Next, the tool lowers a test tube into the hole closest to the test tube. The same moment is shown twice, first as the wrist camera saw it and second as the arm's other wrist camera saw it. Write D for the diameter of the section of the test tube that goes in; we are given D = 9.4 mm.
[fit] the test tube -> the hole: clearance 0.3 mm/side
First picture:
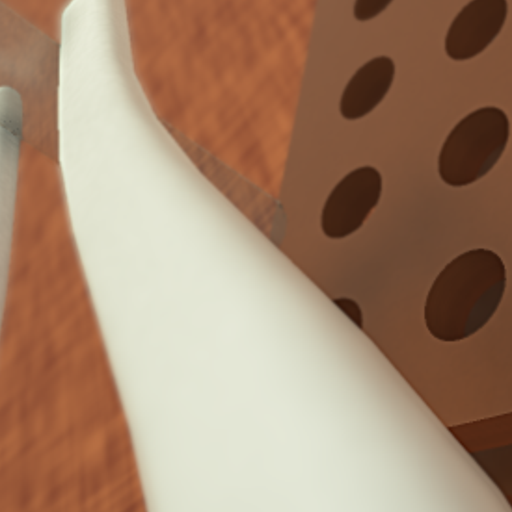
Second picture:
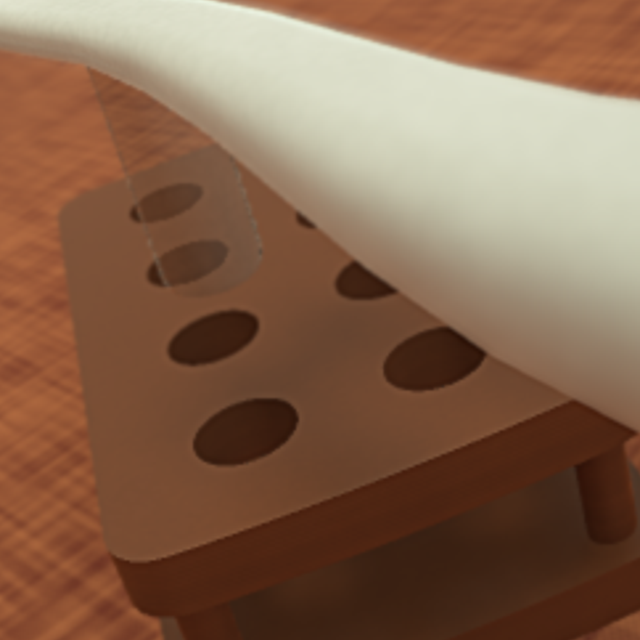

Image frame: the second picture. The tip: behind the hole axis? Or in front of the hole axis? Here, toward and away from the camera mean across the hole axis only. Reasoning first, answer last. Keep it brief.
The second picture: tip at (215, 272), hole at (245, 431)
The first picture: tip at (257, 241), hole at (328, 338)
Let g be the gap along the axis, d the offset away from the second picture's camera, and s the offset to the right in the second picture
s ≈ 2.3 mm
In the second picture it looks 14.3 mm out along the axis: 0.83 g + 0.55 d - 0.01 s = 14.3
In the first picture it looks -5.0 mm across the axis (down is positive): -0.84 d - 0.55 s = -5.0
Solving: g = 14.3 mm, d = 4.4 mm
Answer: behind
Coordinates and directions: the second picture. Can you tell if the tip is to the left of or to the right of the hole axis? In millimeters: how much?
right, 2.3 mm
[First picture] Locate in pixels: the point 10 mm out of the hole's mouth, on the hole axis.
(263, 300)
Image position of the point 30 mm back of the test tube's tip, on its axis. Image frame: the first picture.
(26, 82)
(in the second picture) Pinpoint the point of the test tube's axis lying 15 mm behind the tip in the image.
(164, 122)
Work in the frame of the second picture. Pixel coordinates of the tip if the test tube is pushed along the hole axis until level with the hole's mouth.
(259, 398)
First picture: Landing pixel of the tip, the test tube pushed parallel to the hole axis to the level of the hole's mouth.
(349, 298)
